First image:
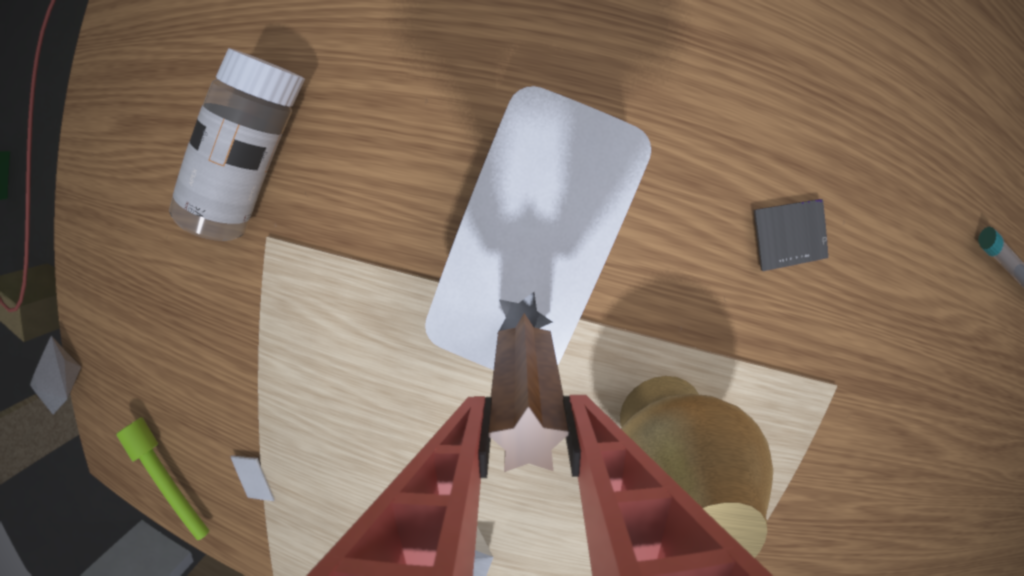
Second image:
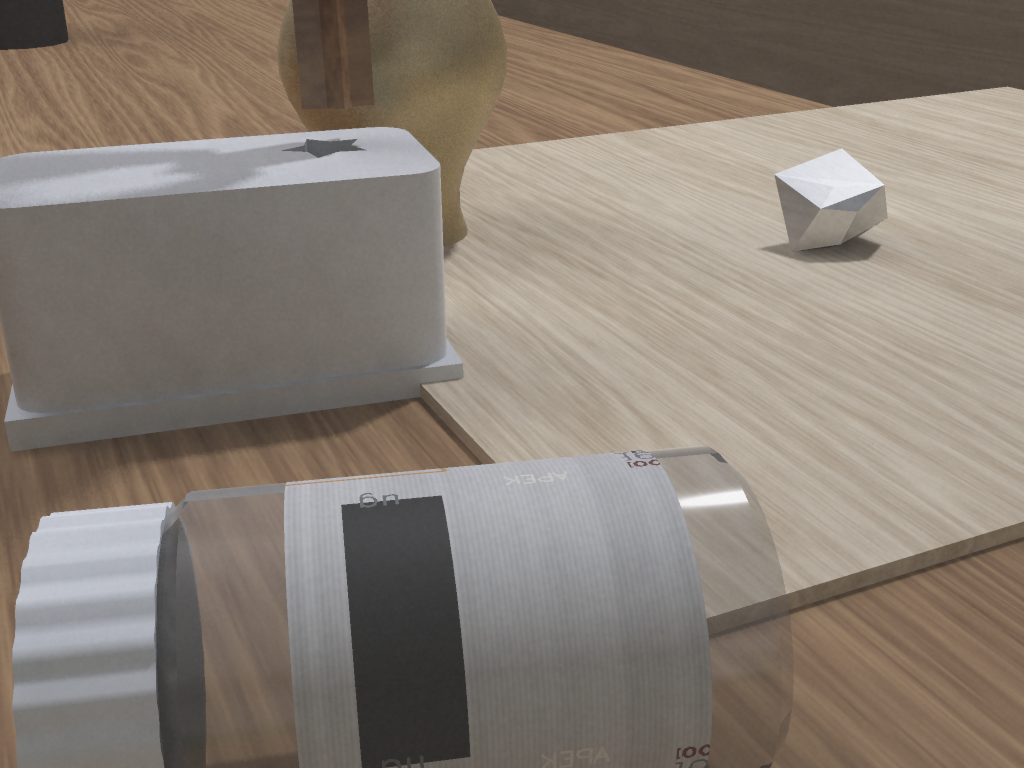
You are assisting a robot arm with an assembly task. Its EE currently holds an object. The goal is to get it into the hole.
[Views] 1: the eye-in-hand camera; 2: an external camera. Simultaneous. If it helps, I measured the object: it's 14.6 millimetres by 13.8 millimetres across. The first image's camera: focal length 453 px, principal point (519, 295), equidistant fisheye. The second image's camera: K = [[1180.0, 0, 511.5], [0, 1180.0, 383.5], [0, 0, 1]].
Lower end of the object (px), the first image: (524, 339)
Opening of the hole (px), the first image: (522, 319)
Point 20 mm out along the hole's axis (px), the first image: (515, 341)
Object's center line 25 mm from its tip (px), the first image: (526, 379)
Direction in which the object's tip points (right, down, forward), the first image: [0.00, -0.28, 0.96]
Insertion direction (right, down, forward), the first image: [0.10, -0.23, 0.97]
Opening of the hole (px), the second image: (326, 147)
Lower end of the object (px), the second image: (335, 106)
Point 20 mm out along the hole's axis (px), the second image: (318, 43)
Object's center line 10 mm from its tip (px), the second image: (331, 53)
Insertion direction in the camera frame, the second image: [0.01, 0.91, 0.41]
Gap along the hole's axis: 7 mm
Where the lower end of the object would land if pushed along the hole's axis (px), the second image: (338, 143)
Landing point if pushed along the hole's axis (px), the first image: (526, 331)

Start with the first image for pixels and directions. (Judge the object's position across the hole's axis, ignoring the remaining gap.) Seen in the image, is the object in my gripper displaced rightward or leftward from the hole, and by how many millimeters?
Rightward, 2 mm

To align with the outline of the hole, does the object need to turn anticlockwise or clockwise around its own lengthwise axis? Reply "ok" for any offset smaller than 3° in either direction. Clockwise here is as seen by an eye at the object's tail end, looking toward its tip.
Clockwise

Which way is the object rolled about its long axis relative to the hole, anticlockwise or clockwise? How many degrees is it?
Anticlockwise, 23°

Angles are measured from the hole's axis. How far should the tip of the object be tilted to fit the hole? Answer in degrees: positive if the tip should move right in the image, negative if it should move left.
+6°

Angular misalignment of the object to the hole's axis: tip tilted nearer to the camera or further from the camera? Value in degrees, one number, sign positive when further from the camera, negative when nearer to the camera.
-1

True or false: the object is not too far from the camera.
False

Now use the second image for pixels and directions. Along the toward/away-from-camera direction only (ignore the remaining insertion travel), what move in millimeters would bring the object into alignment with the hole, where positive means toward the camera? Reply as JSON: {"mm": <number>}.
{"mm": 3}

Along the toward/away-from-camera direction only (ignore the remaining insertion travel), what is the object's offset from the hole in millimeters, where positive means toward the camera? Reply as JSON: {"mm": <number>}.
{"mm": -3}
